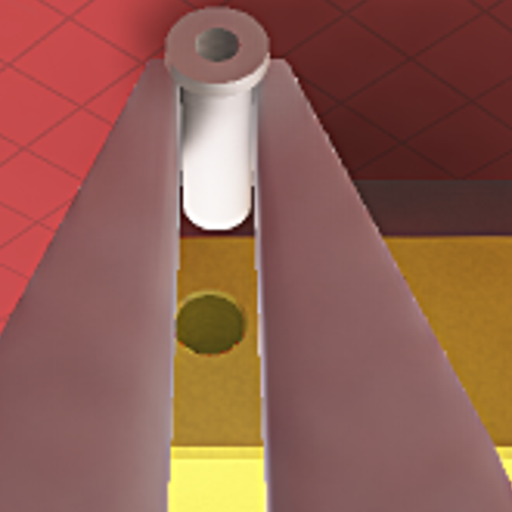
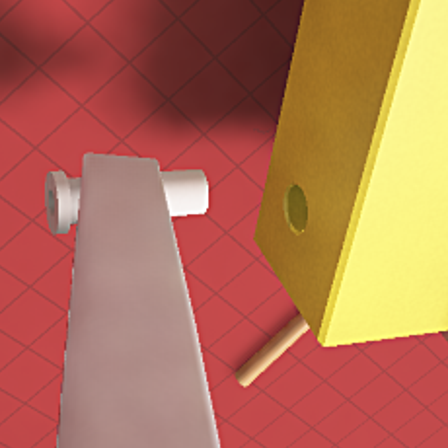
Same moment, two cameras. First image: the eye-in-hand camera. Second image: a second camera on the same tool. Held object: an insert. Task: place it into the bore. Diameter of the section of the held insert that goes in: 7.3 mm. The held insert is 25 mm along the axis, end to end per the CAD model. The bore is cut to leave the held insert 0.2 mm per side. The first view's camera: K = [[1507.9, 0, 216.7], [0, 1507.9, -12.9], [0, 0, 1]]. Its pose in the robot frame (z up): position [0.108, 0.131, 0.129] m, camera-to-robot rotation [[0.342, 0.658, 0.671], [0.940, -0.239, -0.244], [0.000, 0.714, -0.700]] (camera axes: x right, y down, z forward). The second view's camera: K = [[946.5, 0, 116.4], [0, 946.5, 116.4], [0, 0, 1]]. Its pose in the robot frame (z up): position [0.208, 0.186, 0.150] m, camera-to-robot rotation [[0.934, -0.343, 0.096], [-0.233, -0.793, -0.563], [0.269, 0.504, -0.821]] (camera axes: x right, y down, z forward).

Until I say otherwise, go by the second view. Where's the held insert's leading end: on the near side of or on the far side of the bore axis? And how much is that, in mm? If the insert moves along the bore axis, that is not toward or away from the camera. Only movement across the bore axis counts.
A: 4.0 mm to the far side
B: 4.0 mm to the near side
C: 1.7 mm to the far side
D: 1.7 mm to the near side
A

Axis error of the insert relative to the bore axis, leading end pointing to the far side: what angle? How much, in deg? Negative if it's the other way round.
0

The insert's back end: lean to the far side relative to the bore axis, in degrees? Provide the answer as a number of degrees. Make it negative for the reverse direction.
0
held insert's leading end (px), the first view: (217,201)
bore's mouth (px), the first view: (209,322)
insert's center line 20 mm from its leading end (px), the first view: (217,79)
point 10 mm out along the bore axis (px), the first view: (209,271)
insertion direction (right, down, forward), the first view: [0.00, 0.70, 0.71]
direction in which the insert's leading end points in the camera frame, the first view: [0.00, 0.70, 0.71]
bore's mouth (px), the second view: (295,208)
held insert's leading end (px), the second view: (200,191)
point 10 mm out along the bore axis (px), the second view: (239,213)
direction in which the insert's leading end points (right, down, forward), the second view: [0.96, -0.05, 0.28]
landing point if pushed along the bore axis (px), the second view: (282,184)
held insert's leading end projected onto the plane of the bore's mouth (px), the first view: (217,279)
